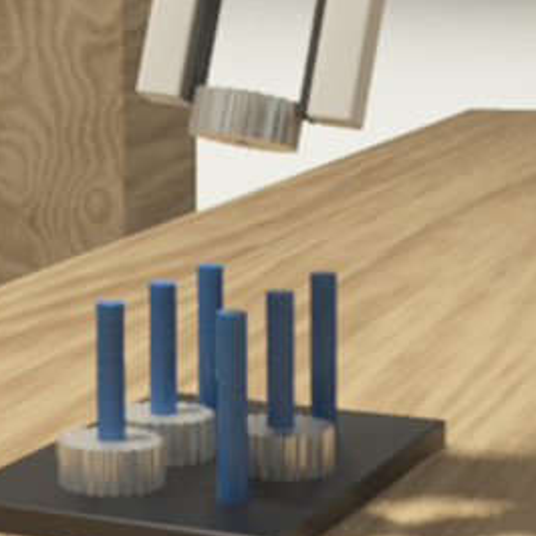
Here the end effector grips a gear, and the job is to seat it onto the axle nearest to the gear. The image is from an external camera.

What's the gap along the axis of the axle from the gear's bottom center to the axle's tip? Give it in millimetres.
41.4 mm

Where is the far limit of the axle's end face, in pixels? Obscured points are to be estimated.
(232, 309)

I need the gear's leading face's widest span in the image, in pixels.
101

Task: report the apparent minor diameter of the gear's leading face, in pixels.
12

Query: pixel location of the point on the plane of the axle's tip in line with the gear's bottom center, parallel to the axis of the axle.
(244, 312)

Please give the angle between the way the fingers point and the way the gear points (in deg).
0

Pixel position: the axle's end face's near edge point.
(232, 315)

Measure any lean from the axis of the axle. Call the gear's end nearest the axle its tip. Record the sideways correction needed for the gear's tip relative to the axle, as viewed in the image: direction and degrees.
Right, 10°

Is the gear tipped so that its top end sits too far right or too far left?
right

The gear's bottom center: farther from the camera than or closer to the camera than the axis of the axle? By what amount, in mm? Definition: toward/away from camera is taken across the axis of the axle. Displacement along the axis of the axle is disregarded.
Hard to tell from this view: somewhere between 9.0 mm closer and 3.0 mm farther. A closer look or another angle would help.

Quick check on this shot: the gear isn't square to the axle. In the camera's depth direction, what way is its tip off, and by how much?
Toward the camera, 13°

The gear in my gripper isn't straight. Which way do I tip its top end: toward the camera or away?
Toward the camera.

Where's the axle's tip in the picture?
(232, 312)

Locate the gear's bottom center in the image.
(243, 142)

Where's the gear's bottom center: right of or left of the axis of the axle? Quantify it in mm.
3.0 mm right

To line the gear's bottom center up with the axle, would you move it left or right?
Left

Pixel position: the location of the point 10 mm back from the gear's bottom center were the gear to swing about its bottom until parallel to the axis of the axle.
(242, 101)

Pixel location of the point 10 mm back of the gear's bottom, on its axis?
(250, 101)

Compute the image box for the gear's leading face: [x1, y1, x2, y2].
[193, 131, 292, 152]

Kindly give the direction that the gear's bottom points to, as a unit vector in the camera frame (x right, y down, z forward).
[-0.19, 0.97, -0.14]
